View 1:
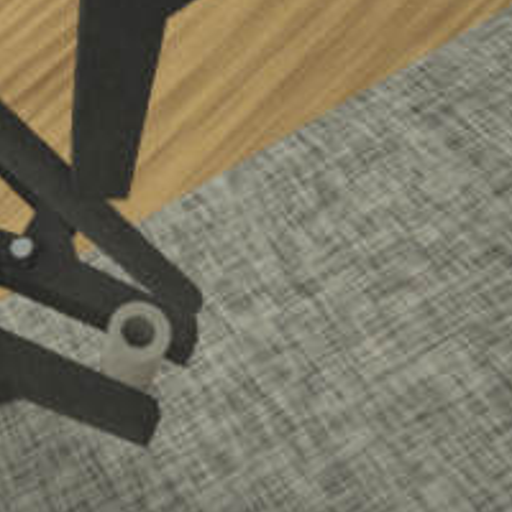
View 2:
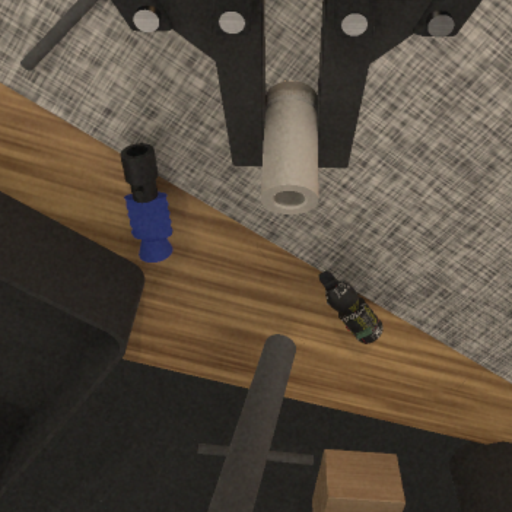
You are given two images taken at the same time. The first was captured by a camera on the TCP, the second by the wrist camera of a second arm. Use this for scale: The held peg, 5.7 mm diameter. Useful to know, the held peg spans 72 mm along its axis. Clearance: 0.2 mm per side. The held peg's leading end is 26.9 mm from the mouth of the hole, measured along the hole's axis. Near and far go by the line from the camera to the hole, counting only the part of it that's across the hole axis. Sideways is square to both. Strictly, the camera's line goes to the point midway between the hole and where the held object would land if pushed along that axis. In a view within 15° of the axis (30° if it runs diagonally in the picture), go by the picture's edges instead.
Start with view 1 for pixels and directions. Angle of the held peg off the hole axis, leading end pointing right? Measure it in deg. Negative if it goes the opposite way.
28
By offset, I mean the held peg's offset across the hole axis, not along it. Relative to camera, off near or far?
Near
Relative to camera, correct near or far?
Far
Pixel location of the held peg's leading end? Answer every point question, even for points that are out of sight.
(187,301)
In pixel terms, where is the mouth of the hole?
(139,331)
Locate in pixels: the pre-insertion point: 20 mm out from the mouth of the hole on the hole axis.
(152,294)
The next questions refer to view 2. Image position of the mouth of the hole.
(289,200)
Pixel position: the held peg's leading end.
(280,346)
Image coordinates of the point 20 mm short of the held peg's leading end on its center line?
(251,443)
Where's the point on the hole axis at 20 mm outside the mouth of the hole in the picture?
(287,297)
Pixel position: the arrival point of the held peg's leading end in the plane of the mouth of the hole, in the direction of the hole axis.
(284,214)
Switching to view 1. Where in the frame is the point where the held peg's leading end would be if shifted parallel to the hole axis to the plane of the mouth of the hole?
(165,350)
